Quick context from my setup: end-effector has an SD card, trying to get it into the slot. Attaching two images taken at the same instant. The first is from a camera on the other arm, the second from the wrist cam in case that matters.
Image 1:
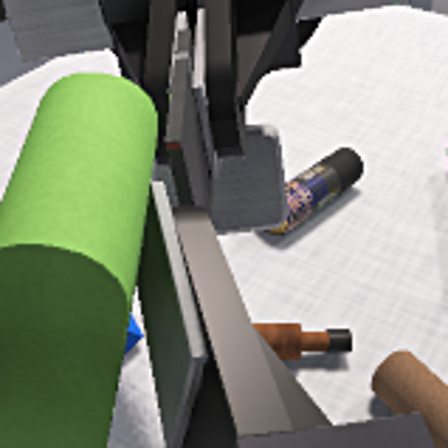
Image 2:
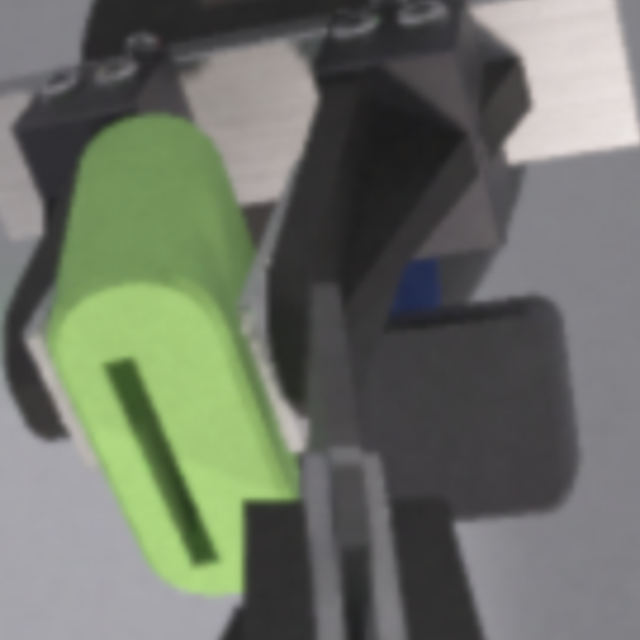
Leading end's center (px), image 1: (188, 213)
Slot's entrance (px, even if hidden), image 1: (78, 180)
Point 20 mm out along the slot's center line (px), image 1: (99, 102)
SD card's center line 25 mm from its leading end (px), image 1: (195, 114)
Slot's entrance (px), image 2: (163, 468)
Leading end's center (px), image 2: (320, 400)
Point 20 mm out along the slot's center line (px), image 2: (157, 625)
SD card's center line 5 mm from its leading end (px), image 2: (323, 435)
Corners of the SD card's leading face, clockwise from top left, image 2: (312, 282), (338, 282), (327, 505), (304, 505)
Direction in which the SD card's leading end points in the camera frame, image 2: [-0.02, -0.49, 0.87]
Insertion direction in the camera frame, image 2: [-0.03, -0.48, 0.88]
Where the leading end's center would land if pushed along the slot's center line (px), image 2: (320, 397)
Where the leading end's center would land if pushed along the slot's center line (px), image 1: (188, 215)
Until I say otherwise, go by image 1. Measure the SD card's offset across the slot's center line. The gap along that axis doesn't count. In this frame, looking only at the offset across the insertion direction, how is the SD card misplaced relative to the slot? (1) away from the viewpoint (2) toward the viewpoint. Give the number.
1
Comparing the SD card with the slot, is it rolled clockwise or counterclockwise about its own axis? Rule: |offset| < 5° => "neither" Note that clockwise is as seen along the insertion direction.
Clockwise
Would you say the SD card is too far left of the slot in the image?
No
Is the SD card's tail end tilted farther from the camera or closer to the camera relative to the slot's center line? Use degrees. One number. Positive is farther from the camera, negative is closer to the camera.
0
